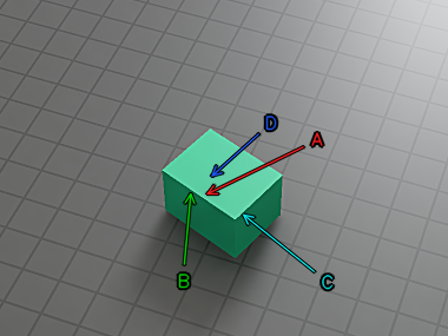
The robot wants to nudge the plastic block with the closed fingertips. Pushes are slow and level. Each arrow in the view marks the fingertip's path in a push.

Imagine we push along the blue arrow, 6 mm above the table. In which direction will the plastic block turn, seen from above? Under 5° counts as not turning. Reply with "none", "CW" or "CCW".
CCW
